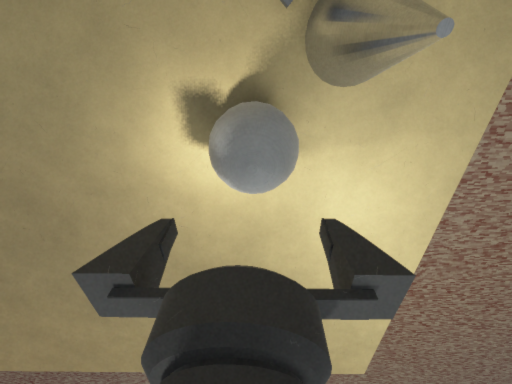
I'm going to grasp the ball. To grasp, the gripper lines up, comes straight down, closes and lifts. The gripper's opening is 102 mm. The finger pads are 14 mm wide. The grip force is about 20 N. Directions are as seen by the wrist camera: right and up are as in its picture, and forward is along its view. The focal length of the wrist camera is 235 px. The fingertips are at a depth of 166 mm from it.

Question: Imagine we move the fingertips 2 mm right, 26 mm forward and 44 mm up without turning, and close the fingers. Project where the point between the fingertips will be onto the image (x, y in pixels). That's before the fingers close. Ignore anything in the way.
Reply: (250, 167)

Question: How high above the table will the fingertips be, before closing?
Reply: 46 mm

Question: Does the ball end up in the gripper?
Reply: Yes.

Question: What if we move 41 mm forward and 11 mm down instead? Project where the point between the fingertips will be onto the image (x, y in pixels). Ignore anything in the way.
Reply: (249, 232)

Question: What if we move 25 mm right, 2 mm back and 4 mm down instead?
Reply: (282, 231)

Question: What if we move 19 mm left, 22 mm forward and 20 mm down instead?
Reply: (224, 247)

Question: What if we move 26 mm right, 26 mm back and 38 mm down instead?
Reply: (289, 294)
